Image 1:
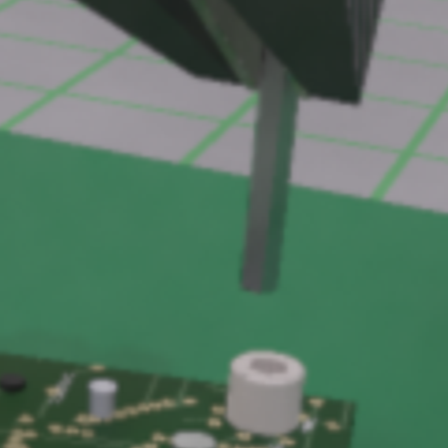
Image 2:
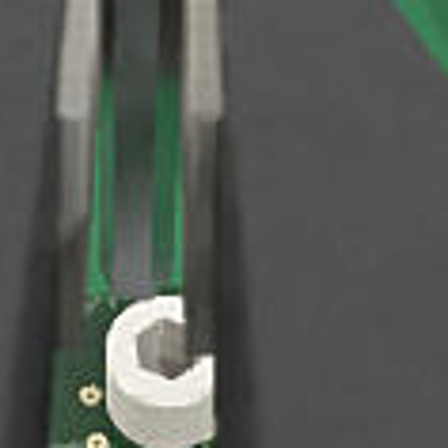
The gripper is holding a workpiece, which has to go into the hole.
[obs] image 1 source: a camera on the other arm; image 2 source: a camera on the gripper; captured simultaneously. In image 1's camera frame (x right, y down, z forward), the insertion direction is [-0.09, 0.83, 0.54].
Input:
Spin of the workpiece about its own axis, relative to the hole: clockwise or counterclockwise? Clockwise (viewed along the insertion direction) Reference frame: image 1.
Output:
Counterclockwise
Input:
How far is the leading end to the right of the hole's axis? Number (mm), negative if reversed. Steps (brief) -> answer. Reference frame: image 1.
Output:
Leading end at [257, 287], hole at [268, 366]
Gap along the axis ≈ 10.9 mm
Pushed straight in, it lands at [249, 361]
Its miss has a component of 18.9 px left
Scale that way ≈ 7.15 px/mm
Offset = 18.9 / 7.15 = 2.6 mm
=> -2.6
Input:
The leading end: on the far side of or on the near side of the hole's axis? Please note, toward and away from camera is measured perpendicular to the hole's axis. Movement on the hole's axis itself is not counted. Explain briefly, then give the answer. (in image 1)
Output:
Image 1: leading end at [257, 287], hole at [268, 366]
Image 2: leading end at [136, 274], hole at [168, 348]
Let g be the gap along the axis, d the offset away from image 1's camera, and s the offset to the right in image 1
s ≈ -2.6 mm
In image 1 it looks 10.4 mm out along the axis: 0.92 g + 0.39 d = 10.4
In image 2 it looks 5.6 mm out along the axis: 0.49 g + 0.84 d + 0.22 s = 5.6
Solving: g = 10.9 mm, d = 1.0 mm
=> Far side
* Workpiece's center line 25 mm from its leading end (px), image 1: [277, 102]
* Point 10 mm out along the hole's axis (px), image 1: [276, 298]
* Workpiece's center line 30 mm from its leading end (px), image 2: [141, 46]
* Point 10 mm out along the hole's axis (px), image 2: [171, 285]
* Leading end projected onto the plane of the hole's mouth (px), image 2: [134, 343]
